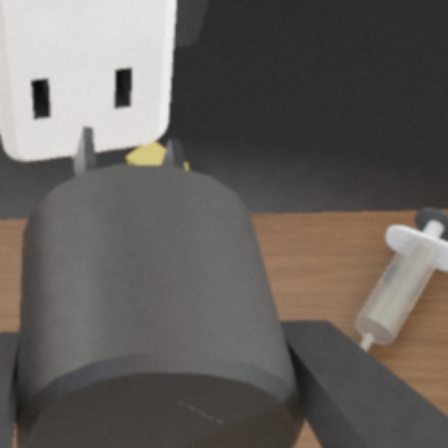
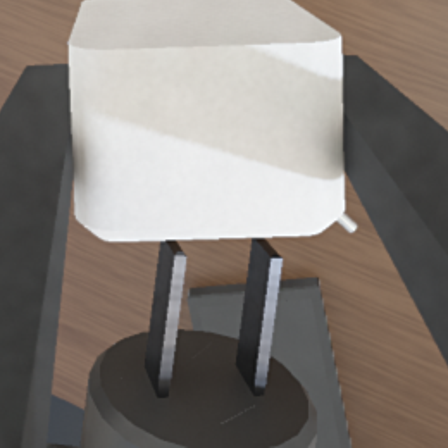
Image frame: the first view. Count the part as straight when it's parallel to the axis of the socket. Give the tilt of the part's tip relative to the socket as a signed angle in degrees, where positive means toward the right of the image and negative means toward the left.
+8°

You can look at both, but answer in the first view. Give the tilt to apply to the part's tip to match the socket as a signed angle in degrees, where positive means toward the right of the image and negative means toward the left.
-8°

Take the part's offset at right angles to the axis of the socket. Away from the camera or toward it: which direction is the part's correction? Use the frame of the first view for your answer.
Toward the camera.

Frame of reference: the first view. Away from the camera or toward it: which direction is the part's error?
Away from the camera.

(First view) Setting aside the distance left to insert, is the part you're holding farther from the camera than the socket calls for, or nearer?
Farther

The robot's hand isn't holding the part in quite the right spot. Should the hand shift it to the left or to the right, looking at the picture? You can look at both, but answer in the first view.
It should shift it to the left.

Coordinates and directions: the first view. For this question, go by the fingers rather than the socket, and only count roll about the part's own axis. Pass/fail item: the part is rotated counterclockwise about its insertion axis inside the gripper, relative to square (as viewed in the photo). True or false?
False

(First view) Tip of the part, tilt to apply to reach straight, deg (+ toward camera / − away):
4°

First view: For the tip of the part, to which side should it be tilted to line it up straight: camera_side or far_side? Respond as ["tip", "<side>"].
["tip", "camera_side"]

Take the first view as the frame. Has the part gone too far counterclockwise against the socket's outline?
No
